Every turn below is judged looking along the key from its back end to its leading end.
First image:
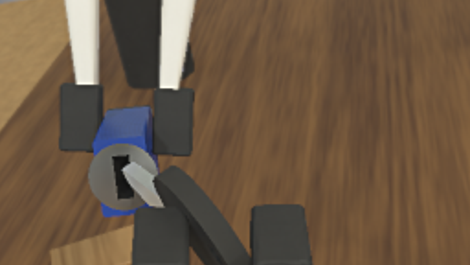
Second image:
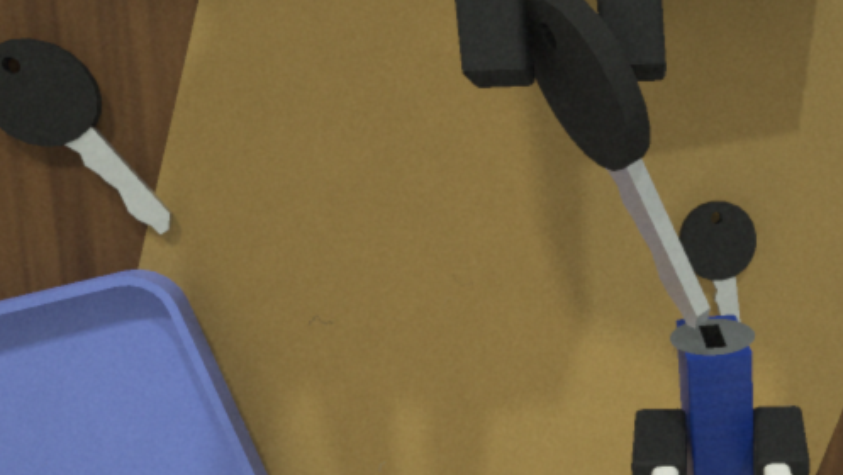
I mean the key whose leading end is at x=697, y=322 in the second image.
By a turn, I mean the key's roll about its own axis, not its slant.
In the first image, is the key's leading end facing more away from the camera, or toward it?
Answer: away
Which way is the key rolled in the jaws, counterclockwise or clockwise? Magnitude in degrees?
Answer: counterclockwise, 29.5 degrees
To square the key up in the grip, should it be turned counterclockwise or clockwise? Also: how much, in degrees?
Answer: clockwise, 29.5 degrees
